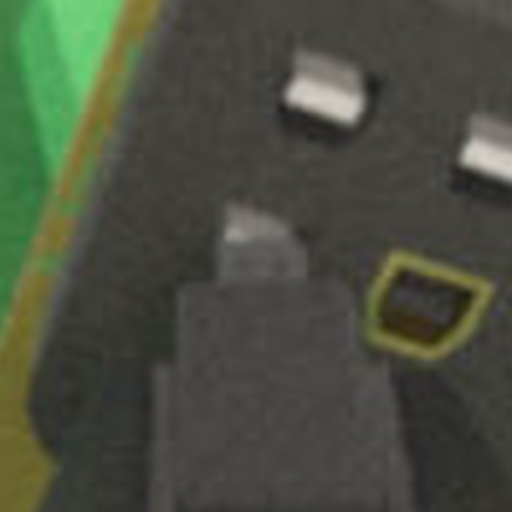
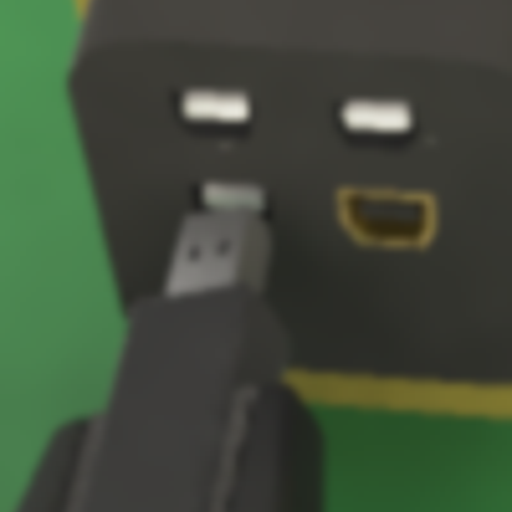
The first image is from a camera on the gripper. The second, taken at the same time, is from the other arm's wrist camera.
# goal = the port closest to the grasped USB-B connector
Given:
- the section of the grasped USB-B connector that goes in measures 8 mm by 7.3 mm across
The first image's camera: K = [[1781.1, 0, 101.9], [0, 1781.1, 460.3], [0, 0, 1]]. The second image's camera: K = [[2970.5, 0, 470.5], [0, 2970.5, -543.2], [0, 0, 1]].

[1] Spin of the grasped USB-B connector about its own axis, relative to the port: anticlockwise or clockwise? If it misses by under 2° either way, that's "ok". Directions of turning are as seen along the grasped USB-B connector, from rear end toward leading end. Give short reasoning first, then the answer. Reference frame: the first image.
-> Across its leading end, its midline runs from [216, 273] to [301, 272]
Matched to the port, that would run from [218, 259] to [298, 285]
So it's rolled about 21° anticlockwise
=> Anticlockwise
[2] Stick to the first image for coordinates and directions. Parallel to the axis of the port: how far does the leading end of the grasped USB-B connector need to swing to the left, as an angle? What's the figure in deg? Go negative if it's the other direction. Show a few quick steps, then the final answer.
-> Leading end at [258, 272]
30 mm back along its center line: [272, 441]
If it were straight, that would be at [260, 463]
The difference has a component of 12.3 px to the right
At about 12.51 px/mm, that's 12.3 / 12.51 = 1.0 mm
Its rear end leans asin(1.0 / 30) = 2° that way, so its leading end points to the left
=> -2
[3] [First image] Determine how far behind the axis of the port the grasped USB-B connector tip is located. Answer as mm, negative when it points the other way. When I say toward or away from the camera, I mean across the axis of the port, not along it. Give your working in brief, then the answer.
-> The first image: leading end at [258, 272], port at [255, 253]
The second image: leading end at [234, 229], port at [232, 207]
Let g be the gap along the axis, d the offset away from the first image's camera, and s the offset to the right in the first image
s ≈ 0.3 mm
In the first image it looks 1.8 mm out along the axis: 0.5 g + 0.87 d = 1.8
In the second image it looks 2.2 mm out along the axis: 0.84 g + 0.44 d - 0.32 s = 2.2
Solving: g = 2.4 mm, d = 0.7 mm
=> 0.7
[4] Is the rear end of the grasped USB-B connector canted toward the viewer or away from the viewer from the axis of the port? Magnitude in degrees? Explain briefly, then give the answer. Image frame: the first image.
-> If it were straight, the grasped USB-B connector would be seen about 31° from end-on
It's seen about 27° from end-on
Its rear end leans 31 - 27 = 4° toward the viewer, so its leading end points away from the viewer
=> 4° toward
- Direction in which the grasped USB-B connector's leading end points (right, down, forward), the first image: [0.04, -0.54, 0.84]
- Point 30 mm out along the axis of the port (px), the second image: [178, 458]
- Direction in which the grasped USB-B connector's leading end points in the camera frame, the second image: [0.12, -0.60, 0.79]
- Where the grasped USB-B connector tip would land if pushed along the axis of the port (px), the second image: [237, 211]
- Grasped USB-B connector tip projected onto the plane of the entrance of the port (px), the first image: [258, 260]
